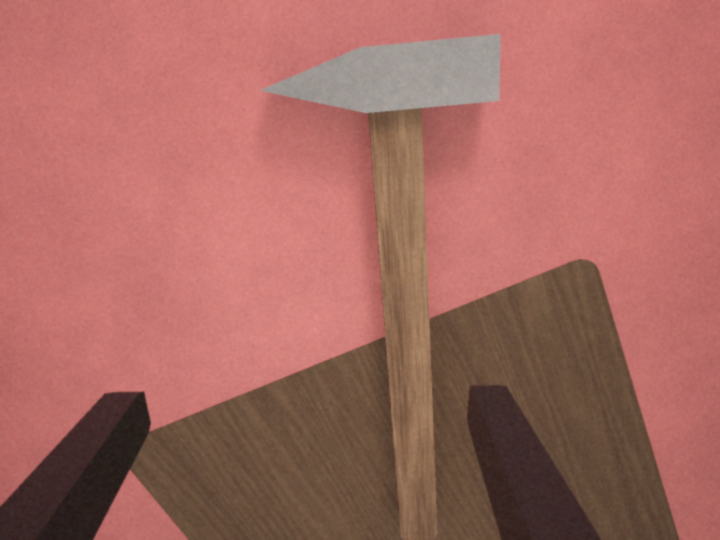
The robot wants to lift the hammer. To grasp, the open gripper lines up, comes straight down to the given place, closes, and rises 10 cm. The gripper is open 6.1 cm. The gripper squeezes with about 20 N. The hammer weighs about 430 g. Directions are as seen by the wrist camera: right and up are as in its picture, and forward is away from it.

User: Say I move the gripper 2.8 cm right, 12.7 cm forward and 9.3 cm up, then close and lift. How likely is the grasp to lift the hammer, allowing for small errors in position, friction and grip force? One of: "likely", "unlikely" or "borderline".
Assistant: borderline
